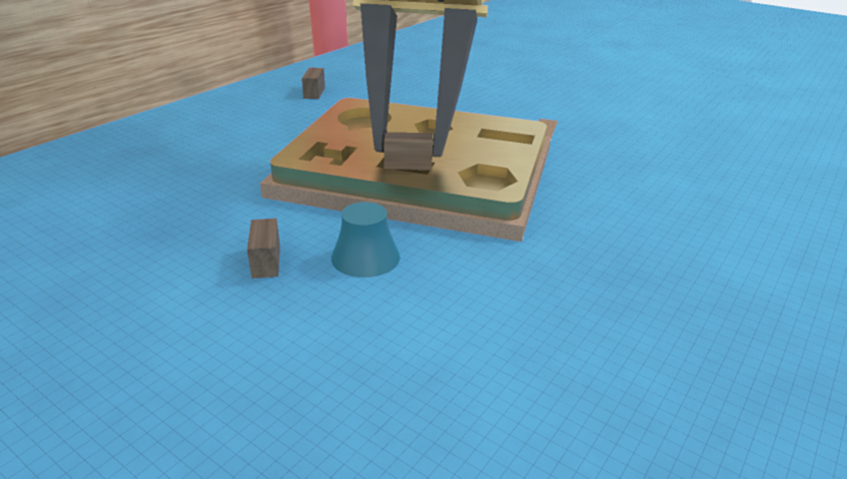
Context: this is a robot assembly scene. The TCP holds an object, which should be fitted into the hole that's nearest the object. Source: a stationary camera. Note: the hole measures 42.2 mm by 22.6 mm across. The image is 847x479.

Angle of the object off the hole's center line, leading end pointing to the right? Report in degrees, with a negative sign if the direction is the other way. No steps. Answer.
0

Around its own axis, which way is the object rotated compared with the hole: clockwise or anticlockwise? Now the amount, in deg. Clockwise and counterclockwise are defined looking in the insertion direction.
Anticlockwise, 15°

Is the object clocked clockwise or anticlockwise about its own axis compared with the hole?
Anticlockwise

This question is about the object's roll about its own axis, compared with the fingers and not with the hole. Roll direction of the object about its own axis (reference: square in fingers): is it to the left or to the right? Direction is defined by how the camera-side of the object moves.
Right
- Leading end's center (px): (408, 165)
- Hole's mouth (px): (405, 164)
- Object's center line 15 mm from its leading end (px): (408, 147)
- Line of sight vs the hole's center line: 64°
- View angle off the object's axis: 64°

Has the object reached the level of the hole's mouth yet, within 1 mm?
Yes
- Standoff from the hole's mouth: 0.2 mm
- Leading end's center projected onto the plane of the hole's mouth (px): (408, 165)
